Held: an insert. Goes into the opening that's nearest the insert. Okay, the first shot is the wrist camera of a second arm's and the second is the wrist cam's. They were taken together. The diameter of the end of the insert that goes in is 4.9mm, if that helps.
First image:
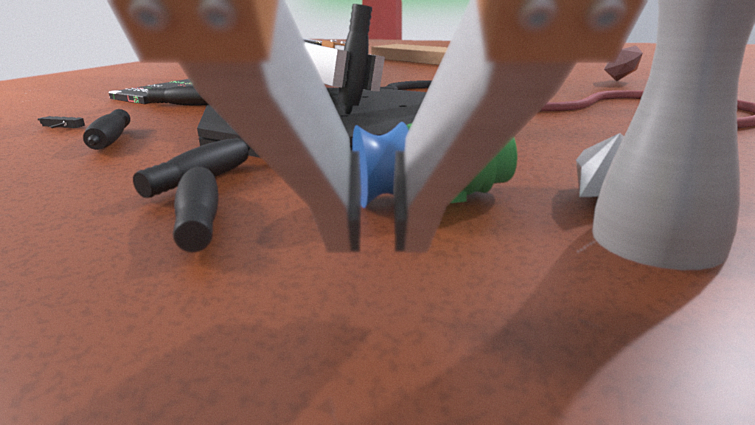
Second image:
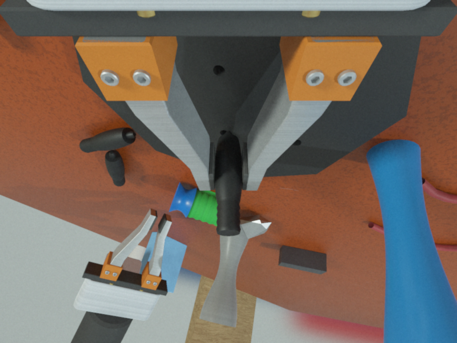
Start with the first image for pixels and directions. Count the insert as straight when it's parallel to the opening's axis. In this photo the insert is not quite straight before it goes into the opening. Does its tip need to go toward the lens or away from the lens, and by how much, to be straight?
Away from the lens, 5°
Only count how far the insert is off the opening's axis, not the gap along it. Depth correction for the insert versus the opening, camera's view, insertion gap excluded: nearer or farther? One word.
nearer
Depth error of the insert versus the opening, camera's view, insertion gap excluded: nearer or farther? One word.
farther
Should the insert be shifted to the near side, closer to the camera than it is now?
Yes
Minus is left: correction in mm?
-1 mm
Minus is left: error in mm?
1 mm
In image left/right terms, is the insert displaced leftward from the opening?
No
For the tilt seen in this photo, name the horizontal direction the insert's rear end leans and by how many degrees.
Right, 11°
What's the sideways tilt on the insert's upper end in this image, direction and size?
Right, 11°
